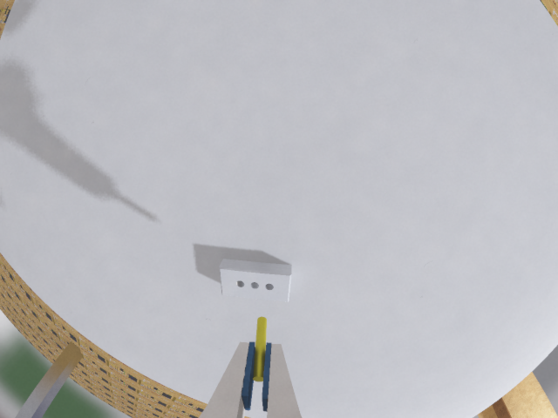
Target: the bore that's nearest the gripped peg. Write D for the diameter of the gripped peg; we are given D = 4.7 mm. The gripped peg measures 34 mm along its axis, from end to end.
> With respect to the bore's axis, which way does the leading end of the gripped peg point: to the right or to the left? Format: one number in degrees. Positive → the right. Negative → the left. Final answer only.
-4.5
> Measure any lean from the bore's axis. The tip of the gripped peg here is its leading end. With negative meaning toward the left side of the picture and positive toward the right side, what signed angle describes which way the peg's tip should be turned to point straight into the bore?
+4.5°
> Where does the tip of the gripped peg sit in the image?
(262, 319)
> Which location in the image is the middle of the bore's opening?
(269, 286)
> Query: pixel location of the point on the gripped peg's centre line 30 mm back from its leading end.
(259, 370)
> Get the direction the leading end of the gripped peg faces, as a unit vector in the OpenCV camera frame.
[-0.01, -0.35, 0.94]
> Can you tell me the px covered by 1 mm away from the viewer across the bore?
1.3
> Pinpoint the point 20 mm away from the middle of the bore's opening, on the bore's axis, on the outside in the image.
(265, 310)
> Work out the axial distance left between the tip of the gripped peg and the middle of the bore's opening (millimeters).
26.6 mm
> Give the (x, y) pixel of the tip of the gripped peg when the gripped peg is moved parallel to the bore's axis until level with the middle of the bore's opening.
(267, 286)
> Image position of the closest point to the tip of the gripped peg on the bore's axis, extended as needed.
(264, 320)
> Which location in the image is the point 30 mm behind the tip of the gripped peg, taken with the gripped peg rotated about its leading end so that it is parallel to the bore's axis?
(253, 370)
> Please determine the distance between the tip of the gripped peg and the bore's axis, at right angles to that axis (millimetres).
1.0 mm
